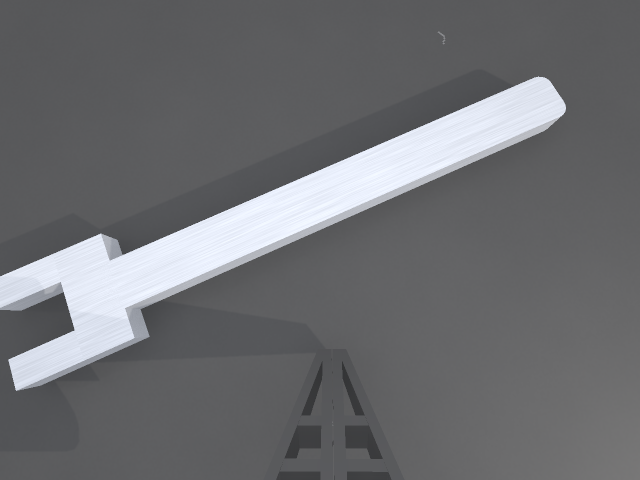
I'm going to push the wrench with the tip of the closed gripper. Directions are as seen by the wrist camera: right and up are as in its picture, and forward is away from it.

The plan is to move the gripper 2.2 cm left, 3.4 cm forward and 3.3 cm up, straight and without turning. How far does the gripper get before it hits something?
About 0.6 cm

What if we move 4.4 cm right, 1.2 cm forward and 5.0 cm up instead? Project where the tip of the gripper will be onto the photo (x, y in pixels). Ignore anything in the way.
(486, 167)

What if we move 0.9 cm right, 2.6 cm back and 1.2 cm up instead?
(385, 334)

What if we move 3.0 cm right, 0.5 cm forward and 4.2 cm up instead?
(443, 191)

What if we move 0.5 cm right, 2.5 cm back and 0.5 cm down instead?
(361, 424)
